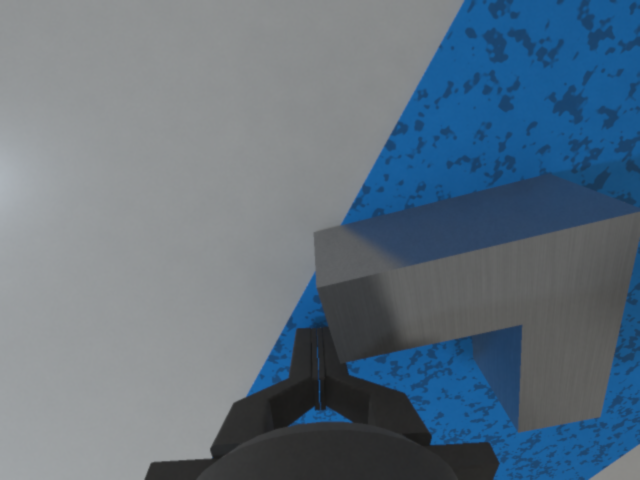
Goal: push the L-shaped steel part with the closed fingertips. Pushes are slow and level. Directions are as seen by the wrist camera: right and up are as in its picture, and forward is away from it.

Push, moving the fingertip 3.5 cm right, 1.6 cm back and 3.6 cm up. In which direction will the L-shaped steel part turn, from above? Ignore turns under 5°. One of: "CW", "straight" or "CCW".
CW

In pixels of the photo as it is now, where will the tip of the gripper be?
[422, 250]
